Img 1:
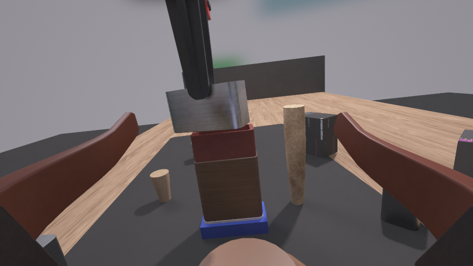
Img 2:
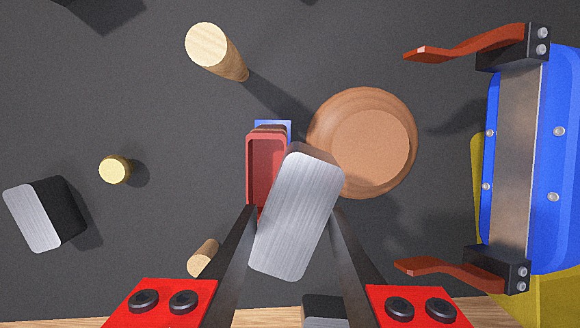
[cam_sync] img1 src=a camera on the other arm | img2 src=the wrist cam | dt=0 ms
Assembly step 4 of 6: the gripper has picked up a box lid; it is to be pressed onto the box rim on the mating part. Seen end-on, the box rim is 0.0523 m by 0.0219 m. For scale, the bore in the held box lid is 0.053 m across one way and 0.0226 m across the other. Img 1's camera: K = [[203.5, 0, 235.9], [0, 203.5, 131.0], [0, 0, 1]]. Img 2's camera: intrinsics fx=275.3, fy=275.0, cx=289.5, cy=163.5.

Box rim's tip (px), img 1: (222, 129)
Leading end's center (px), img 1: (211, 127)
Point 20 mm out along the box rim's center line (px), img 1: (219, 106)
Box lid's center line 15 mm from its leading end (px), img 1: (208, 107)
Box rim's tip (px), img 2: (265, 180)
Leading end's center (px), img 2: (294, 195)
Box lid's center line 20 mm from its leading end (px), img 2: (294, 210)
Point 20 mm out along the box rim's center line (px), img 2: (262, 191)
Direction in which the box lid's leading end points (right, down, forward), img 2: [0.02, -0.22, 0.97]
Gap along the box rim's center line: 6.8 mm
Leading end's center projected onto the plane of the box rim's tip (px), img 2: (293, 192)
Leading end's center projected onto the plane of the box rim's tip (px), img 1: (213, 135)
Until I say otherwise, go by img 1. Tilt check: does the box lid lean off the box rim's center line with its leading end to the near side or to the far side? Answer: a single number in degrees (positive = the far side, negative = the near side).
-2
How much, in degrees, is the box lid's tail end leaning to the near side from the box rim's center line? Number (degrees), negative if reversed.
-2
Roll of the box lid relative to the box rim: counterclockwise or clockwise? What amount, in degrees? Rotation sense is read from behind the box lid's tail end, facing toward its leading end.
Clockwise, 20°
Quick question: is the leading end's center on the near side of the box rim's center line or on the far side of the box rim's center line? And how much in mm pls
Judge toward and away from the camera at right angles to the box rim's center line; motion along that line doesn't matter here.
Near side, 14.8 mm
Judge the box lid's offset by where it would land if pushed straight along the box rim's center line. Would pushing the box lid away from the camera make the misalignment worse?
No
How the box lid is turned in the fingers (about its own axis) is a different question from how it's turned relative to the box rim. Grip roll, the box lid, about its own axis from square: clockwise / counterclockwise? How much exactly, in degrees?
Clockwise, 20°
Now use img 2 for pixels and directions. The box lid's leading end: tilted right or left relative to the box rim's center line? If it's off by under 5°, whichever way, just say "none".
none
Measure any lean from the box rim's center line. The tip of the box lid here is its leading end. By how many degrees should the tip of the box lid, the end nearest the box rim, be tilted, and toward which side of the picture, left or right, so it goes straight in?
2° to the left
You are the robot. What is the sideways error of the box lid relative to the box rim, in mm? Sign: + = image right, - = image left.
+16.1 mm
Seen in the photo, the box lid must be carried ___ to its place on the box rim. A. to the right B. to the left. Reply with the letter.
B
